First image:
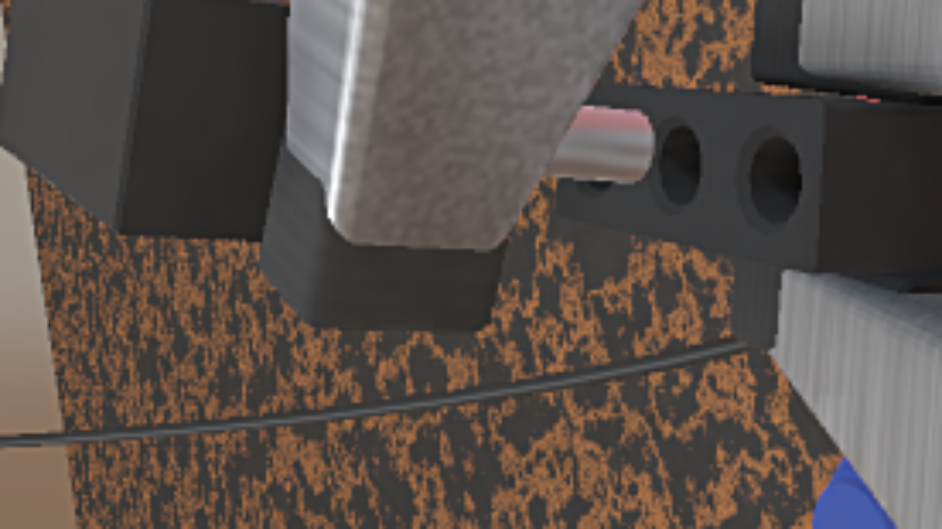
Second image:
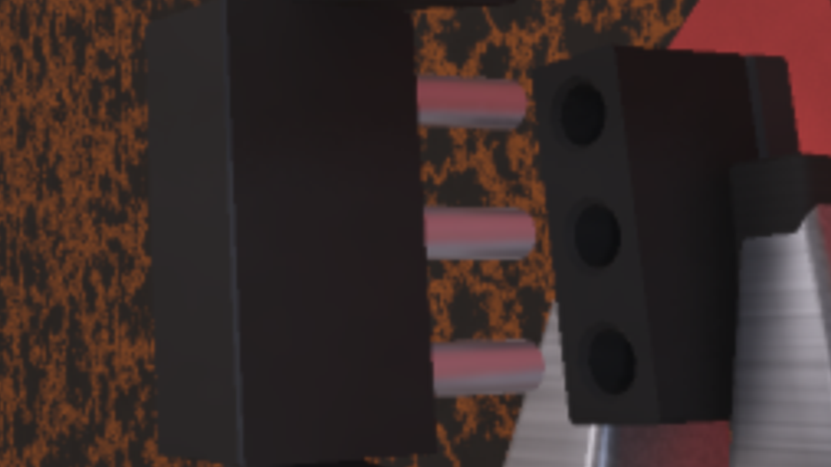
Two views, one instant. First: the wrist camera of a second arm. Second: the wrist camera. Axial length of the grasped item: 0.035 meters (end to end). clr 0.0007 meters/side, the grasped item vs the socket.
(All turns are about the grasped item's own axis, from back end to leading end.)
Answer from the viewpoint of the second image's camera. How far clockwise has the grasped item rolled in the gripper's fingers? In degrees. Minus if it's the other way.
-9
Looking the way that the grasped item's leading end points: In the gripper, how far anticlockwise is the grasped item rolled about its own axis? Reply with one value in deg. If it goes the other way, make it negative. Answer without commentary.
9
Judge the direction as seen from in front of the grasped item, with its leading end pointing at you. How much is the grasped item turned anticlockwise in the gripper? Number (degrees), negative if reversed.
-9
